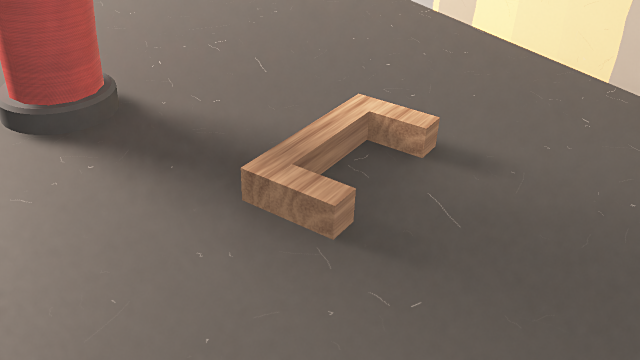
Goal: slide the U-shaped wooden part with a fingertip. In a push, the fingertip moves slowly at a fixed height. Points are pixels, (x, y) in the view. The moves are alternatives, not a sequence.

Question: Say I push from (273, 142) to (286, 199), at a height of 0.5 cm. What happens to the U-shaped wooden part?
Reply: It slides, and turns counterclockwise by about 20° (seen from above).

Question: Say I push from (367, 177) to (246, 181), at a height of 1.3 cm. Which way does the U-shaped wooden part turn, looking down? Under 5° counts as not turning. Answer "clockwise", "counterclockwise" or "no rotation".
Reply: clockwise

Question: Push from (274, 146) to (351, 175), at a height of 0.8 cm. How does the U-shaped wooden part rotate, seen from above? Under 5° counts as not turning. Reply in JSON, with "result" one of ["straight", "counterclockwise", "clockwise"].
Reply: {"result": "counterclockwise"}
